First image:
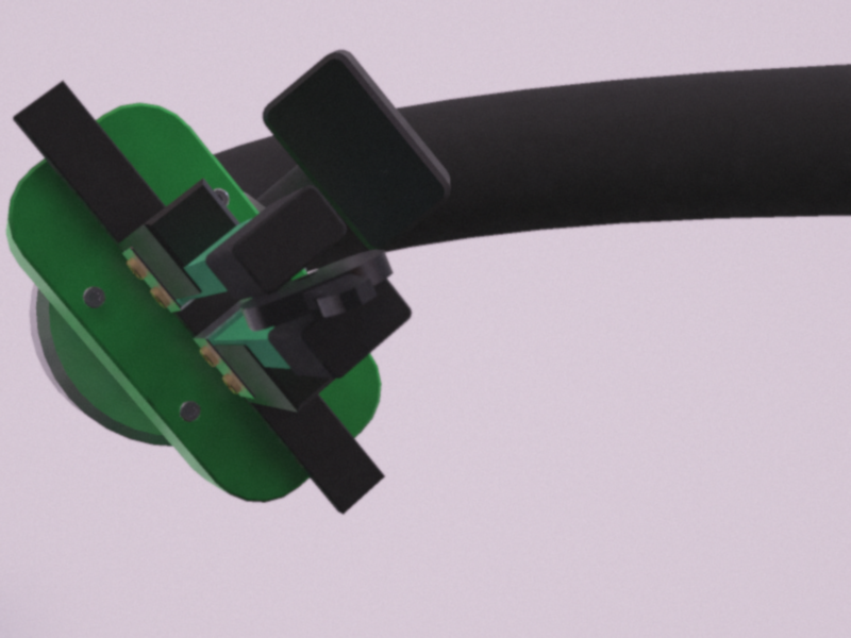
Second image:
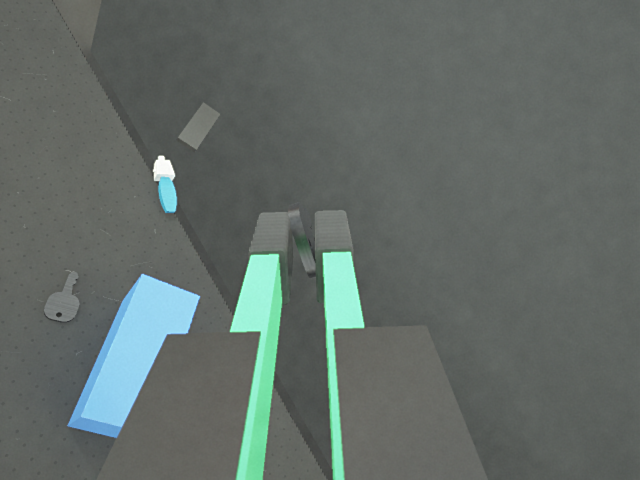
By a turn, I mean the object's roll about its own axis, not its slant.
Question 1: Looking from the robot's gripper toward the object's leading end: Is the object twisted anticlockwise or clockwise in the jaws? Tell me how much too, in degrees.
16° anticlockwise

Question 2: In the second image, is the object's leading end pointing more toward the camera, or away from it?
away

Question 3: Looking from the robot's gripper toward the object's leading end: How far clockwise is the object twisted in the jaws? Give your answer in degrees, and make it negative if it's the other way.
-16

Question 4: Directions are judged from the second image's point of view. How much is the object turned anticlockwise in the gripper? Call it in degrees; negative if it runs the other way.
16
